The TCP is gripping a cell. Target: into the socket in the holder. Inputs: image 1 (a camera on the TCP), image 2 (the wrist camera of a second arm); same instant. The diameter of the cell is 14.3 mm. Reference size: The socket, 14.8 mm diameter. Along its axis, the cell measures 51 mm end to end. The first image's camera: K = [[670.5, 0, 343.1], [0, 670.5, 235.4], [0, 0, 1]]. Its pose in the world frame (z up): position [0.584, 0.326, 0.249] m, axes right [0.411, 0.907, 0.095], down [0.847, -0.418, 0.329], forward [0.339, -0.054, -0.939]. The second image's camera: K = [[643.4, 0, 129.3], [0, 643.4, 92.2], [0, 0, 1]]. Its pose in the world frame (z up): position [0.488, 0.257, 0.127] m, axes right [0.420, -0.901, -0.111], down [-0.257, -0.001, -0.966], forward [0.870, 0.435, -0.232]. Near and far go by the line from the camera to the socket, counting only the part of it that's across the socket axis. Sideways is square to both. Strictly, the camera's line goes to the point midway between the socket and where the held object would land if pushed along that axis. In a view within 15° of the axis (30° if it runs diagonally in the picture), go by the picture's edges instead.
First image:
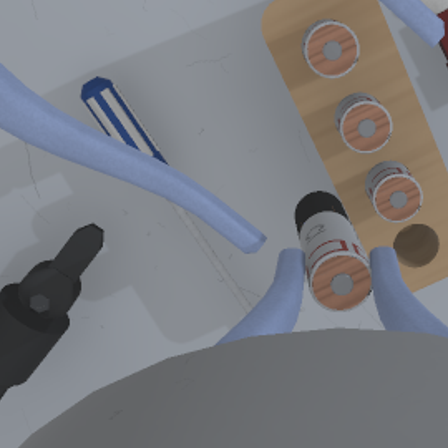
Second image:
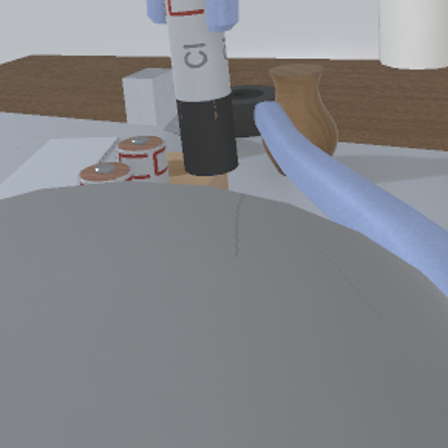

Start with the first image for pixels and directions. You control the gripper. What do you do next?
Move the cell 23.4 mm to the right and 25.3 mm away from the viewer. Then slide it straight in.
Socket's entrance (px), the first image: (416, 245)
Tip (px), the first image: (319, 214)
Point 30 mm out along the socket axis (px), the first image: (437, 283)
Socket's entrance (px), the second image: (173, 168)
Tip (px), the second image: (211, 167)
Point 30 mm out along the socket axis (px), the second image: (164, 77)
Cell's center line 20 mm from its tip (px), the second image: (203, 95)
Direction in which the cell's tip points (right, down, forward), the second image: [0.13, 0.97, 0.20]
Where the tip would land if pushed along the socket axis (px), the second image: (215, 207)
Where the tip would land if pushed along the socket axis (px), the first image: (316, 203)
